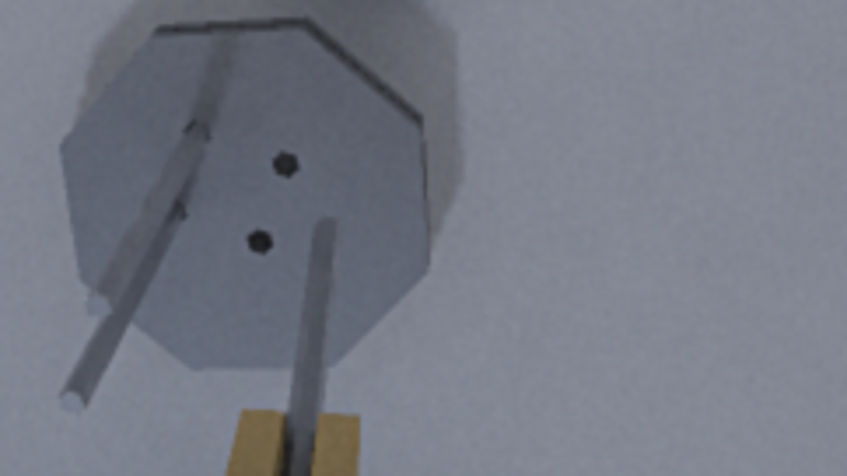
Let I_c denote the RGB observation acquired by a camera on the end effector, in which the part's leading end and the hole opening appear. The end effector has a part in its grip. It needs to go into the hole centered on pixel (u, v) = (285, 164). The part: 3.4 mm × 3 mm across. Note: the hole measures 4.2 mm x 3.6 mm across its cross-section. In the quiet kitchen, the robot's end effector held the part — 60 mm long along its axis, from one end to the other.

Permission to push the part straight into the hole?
No. Swing the part's back end 4 degrees to the left, pivoting on its tip. Twist it 5 degrees clockwise, as seen from its back end. Move the part 8 mm to the left and 6 mm away from the viewer. Then slide it straight in.
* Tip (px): (328, 227)
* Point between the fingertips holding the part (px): (302, 443)
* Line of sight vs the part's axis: 26 degrees
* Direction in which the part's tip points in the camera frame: [0.03, -0.38, 0.93]
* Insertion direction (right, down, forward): [0.08, -0.33, 0.94]
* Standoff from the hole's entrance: 29 mm
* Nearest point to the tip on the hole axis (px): (253, 248)
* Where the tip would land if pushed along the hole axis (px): (350, 145)
